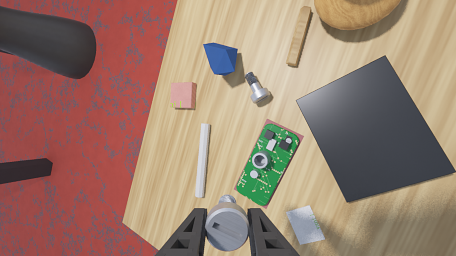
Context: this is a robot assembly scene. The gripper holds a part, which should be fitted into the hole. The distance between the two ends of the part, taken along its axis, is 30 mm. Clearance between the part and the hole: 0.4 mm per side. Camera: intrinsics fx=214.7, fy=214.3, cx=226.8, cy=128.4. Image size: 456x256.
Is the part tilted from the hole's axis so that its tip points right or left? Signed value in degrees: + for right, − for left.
-21
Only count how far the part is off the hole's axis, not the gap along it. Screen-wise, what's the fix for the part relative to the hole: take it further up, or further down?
Take it further up on the screen.
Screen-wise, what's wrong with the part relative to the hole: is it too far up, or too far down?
It's too far down on the screen.
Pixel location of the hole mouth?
(259, 160)
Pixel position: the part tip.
(227, 202)
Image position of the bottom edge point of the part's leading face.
(227, 211)
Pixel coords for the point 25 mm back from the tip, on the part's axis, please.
(227, 225)
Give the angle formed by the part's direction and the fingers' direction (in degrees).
18 degrees
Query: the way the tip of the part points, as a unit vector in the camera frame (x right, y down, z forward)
[0.00, -0.05, 1.00]
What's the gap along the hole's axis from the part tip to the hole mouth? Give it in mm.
Can't tell exactly at this size: about 71 to 93 mm. A closer look would settle it.
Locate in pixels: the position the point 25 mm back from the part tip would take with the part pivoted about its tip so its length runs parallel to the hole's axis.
(206, 222)
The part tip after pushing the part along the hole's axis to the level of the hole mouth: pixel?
(261, 169)
